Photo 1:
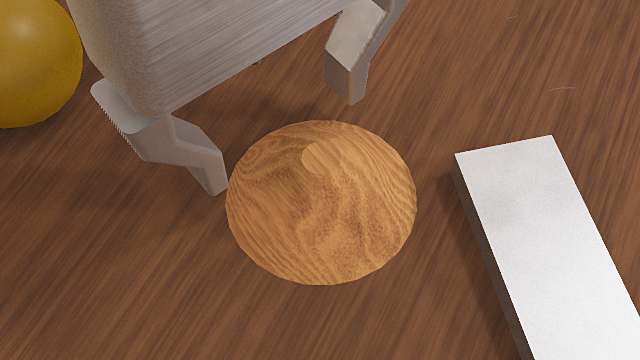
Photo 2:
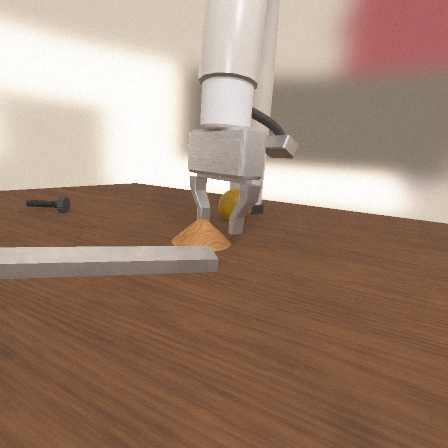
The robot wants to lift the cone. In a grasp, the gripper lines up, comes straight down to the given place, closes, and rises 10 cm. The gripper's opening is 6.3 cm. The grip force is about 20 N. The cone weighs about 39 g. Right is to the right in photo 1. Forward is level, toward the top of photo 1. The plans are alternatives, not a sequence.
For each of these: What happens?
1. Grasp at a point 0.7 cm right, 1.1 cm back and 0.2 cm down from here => It slips out of the fingers as they lift.
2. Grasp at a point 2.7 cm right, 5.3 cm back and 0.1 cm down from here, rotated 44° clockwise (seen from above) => A finger catches its edge, and pushes it aside.
